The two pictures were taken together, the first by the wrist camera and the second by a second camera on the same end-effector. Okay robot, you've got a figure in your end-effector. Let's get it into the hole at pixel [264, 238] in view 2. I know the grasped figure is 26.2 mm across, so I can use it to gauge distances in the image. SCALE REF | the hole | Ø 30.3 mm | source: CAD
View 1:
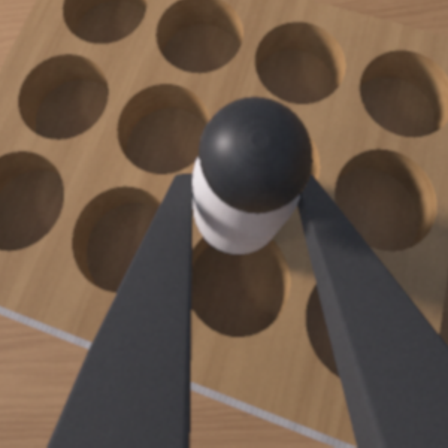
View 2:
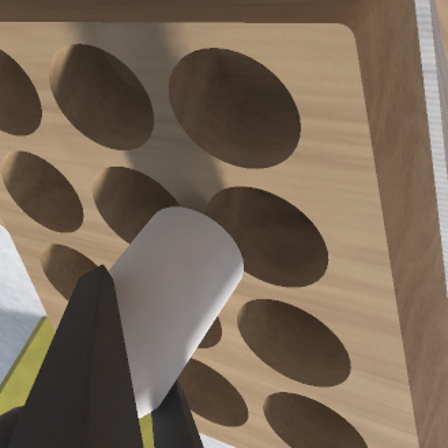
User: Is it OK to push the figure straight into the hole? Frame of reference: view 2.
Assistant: No. Tilt the figure's back end 4 deg farther from the camera, pivoting on its leading end. Shift the figure 12 mm right and 15 mm closer to the camera. Then push it straight in.
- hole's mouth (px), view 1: [237, 278]
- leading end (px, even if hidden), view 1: [237, 207]
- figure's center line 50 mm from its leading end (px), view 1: [249, 172]
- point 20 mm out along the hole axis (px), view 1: [237, 269]
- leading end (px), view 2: [195, 248]
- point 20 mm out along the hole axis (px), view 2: [224, 299]
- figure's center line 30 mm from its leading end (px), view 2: [133, 332]
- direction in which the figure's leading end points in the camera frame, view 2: [0.56, -0.52, 0.65]
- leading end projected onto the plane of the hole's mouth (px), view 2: [200, 241]
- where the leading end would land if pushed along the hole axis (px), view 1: [237, 209]
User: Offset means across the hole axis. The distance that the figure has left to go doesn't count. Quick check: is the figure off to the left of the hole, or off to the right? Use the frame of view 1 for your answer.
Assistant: It's off to the right.
